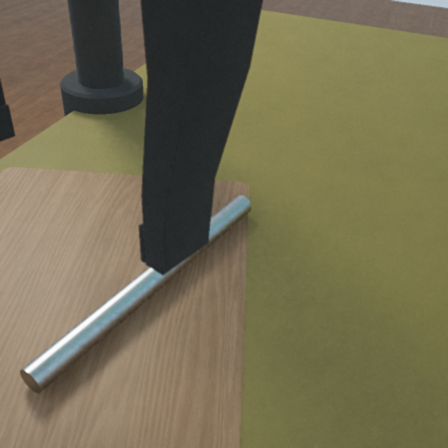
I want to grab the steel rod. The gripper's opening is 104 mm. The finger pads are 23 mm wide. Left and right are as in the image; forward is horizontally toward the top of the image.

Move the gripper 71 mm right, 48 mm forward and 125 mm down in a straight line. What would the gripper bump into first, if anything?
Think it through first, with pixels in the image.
Path of the gripper's tip: (68, 189) to (232, 323)
Height above the table: 134 mm to 9 mm
After 144 mm, a finger hits the steel rod at (140, 280).
Answer: The steel rod
